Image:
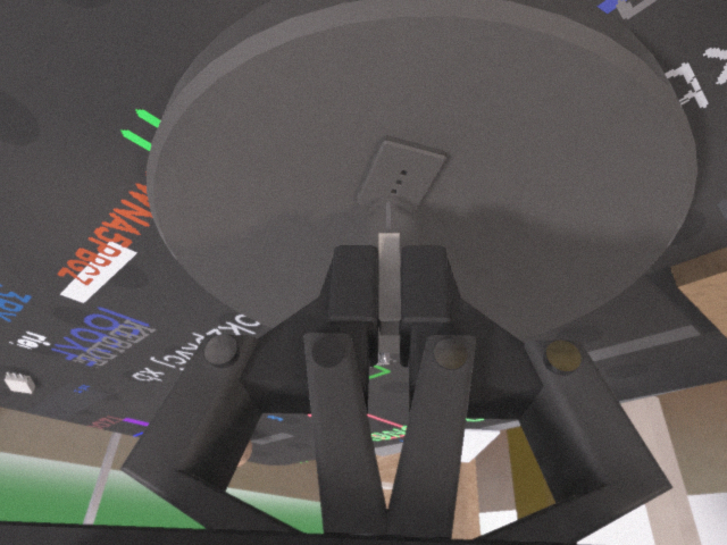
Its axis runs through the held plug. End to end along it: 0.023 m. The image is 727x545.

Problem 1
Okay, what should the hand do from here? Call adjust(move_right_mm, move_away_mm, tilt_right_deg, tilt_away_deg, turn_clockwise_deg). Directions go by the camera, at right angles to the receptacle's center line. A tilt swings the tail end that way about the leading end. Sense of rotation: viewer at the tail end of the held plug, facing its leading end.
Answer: adjust(2.0, -5.1, -2, -9, 19)
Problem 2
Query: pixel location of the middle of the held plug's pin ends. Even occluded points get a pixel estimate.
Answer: [388, 210]
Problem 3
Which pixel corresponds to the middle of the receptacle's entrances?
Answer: [399, 183]
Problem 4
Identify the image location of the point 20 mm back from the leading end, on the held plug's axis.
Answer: [389, 310]
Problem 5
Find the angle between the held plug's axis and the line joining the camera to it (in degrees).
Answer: 58 degrees
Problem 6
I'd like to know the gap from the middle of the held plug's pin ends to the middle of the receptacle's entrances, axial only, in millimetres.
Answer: 2.1 mm
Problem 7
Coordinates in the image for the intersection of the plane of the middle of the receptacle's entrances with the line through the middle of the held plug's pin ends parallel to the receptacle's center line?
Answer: [388, 202]
